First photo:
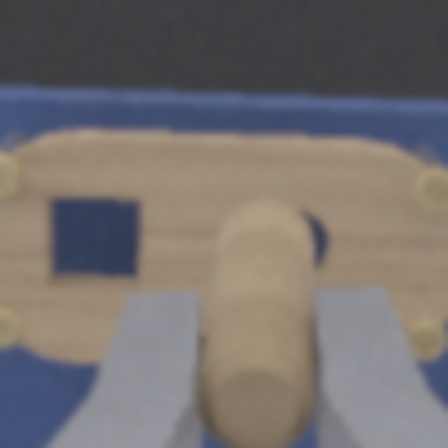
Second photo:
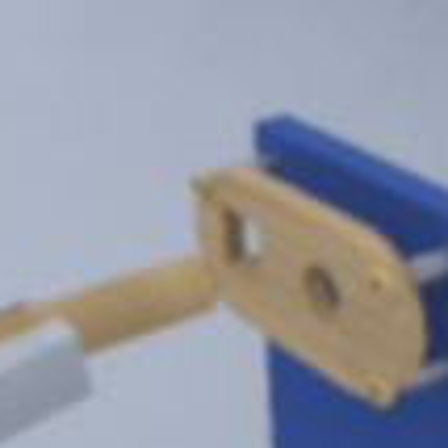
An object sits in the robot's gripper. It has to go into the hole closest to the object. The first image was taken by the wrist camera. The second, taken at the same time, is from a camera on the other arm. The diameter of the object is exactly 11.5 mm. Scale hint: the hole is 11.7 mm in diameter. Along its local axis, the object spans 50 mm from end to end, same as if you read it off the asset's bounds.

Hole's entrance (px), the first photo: [290, 249]
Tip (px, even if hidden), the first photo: [266, 238]
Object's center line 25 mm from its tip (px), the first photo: [261, 310]
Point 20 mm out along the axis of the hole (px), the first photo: [296, 292]
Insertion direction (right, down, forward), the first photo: [-0.01, -0.27, 0.96]
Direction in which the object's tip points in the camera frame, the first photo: [0.03, -0.31, 0.95]
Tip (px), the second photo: [208, 279]
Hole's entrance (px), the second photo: [321, 292]
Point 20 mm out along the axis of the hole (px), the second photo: [235, 321]
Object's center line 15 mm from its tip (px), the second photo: [136, 304]
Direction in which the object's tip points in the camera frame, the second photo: [0.79, -0.37, 0.49]
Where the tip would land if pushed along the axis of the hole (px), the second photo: [307, 248]
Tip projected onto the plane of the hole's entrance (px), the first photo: [263, 194]
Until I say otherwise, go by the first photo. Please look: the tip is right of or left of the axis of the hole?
Left
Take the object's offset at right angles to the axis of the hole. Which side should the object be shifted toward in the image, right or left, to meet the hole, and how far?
Right, 3.0 mm
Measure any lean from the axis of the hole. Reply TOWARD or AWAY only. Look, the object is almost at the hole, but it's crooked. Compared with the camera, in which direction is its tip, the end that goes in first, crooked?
TOWARD
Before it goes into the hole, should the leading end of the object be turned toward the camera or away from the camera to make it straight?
away
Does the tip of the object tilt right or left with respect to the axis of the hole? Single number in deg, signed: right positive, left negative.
3
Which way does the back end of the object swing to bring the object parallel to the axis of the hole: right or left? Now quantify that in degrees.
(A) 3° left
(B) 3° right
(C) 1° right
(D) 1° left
B
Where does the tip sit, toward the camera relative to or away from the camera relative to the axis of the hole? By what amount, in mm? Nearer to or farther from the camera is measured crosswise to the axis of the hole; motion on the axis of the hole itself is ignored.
8.3 mm toward
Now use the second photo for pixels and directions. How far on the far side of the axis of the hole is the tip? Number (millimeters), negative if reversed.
-0.3
